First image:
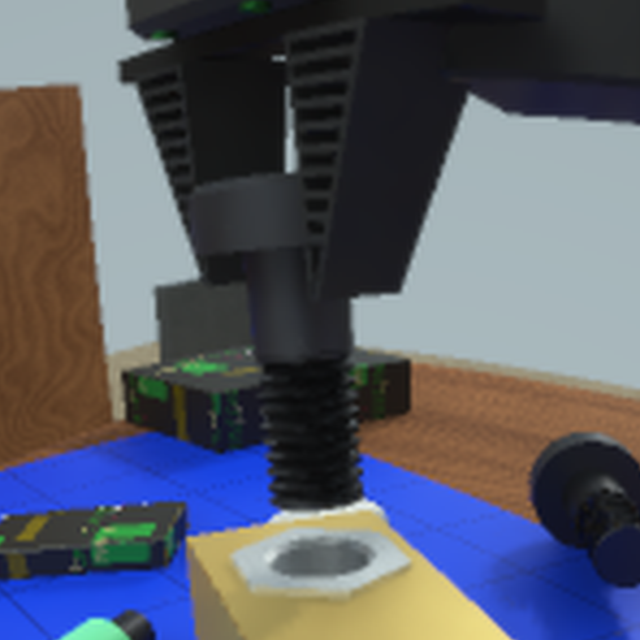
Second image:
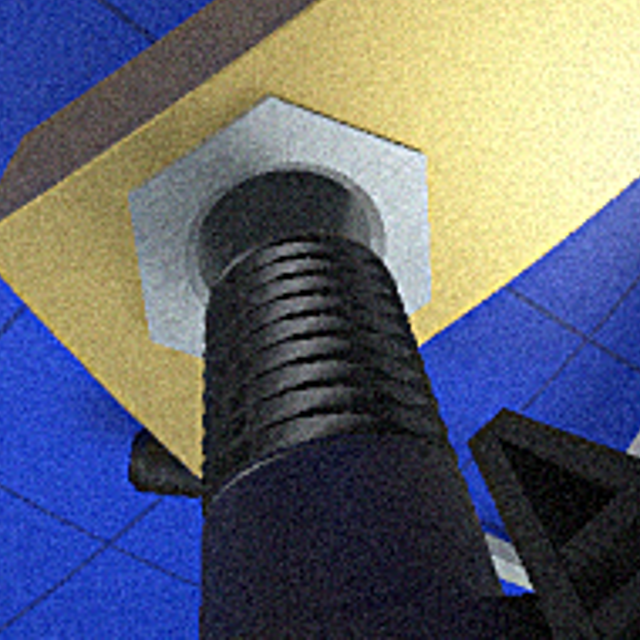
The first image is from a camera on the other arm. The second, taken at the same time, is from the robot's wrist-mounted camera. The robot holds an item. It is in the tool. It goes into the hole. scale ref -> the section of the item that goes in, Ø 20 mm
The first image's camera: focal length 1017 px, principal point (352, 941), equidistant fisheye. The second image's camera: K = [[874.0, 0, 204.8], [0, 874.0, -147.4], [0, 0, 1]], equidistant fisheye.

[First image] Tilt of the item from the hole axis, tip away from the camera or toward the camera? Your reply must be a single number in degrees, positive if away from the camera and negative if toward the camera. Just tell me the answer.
-4

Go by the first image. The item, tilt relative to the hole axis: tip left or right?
Right

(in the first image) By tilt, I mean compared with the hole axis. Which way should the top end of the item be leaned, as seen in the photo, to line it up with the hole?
Right

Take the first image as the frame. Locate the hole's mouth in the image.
(319, 556)

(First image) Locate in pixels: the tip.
(317, 500)

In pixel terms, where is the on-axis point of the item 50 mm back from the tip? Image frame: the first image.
(296, 259)

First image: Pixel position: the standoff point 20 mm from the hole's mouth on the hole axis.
(315, 466)

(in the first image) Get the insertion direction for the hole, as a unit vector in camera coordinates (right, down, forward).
[0.02, 0.72, 0.69]

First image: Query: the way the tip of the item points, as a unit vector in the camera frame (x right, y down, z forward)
[0.07, 0.77, 0.64]

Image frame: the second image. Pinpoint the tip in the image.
(302, 307)

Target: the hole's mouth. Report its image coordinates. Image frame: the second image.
(286, 254)

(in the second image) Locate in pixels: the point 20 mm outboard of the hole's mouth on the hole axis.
(313, 344)

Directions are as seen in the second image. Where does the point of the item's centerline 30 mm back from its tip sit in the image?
(336, 519)

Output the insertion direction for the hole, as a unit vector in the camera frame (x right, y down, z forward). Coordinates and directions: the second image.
[-0.04, 0.00, 1.00]

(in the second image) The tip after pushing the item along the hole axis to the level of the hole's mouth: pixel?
(286, 254)

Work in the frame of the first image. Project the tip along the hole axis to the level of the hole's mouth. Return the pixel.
(319, 556)
